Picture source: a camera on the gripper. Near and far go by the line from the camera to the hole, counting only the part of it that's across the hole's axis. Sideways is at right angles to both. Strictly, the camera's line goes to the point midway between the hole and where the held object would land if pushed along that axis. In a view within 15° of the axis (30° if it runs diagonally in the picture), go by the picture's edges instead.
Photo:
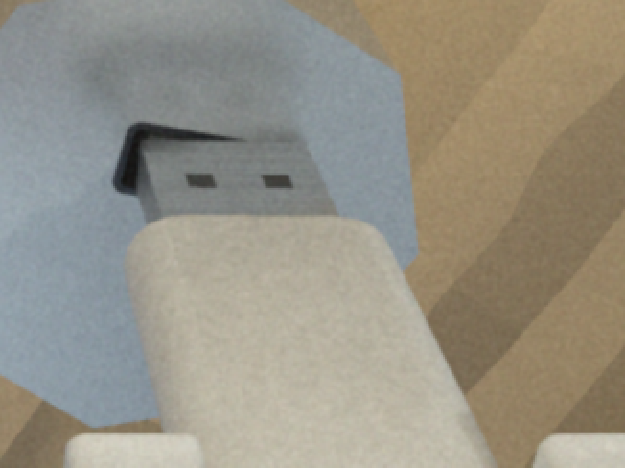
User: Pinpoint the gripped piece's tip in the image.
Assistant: [220, 166]
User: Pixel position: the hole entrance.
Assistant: [209, 171]
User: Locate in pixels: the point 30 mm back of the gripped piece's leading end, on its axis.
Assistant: [321, 439]
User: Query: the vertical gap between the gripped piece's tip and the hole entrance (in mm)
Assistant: 0.3 mm
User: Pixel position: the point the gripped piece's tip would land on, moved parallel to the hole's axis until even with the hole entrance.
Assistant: [219, 164]
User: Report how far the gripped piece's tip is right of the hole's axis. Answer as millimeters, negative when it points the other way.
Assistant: 0.9
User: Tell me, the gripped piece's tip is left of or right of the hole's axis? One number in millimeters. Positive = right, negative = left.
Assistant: 0.9
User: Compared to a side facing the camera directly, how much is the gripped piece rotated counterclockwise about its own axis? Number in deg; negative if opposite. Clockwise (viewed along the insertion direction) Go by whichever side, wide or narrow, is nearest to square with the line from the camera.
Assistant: -21.7
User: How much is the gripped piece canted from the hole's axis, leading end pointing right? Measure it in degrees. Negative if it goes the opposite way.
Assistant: 0.9
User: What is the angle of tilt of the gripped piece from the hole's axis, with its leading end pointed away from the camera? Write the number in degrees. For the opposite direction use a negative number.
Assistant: 0.7
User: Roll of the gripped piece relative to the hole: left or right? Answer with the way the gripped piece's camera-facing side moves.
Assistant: Left
